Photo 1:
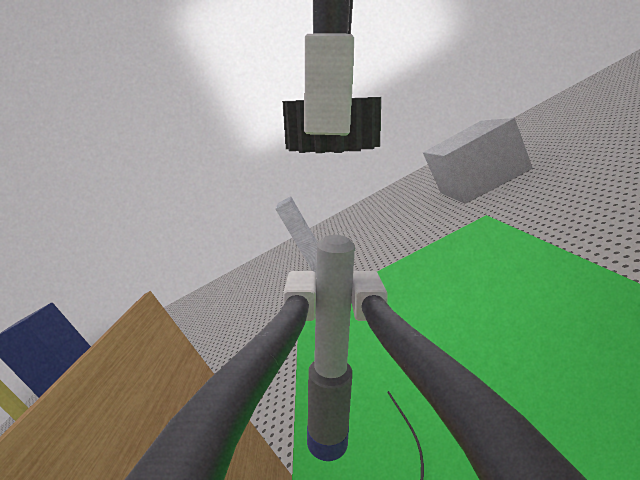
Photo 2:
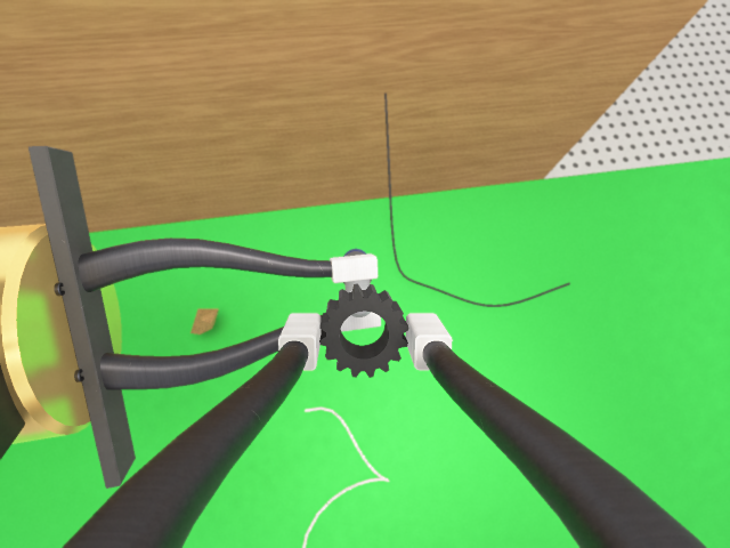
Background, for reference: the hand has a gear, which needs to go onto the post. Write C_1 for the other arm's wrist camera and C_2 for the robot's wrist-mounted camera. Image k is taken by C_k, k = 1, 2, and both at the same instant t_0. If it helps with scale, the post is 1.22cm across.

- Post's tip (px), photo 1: (336, 239)
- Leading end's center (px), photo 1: (332, 146)
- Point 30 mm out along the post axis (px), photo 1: (340, 142)
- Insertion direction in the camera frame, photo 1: [-0.02, 0.92, 0.38]
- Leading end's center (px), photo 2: (362, 323)
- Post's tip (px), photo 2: (359, 304)
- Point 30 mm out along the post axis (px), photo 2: (361, 331)
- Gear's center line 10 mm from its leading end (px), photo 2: (363, 332)
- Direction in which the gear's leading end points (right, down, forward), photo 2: [-0.05, -0.15, 0.99]
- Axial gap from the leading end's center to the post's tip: 28.7 mm
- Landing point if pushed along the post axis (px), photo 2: (360, 299)
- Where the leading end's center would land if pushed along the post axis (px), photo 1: (329, 238)

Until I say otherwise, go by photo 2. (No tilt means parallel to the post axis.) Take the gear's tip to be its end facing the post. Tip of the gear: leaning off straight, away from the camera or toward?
Away

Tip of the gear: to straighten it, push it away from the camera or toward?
Toward

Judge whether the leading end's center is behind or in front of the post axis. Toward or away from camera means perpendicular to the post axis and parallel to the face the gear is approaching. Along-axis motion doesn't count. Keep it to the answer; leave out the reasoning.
In front
